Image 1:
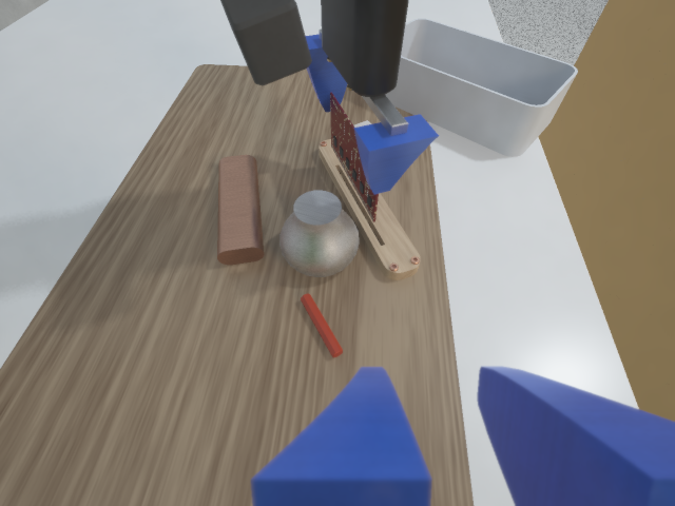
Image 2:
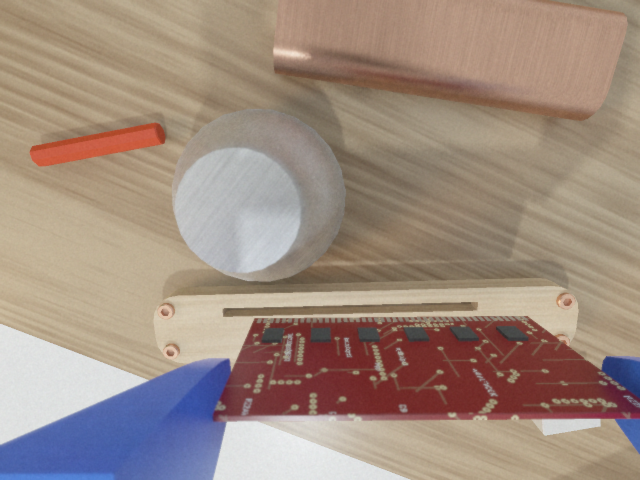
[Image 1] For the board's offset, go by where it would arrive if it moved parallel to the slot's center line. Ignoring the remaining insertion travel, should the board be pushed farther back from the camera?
No.
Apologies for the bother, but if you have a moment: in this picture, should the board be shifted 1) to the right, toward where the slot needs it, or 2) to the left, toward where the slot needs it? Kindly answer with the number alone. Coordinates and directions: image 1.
1
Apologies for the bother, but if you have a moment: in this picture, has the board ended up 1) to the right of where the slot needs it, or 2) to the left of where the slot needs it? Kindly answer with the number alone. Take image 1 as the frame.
2
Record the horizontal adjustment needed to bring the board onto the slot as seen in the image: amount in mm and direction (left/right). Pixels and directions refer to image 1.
6 mm right
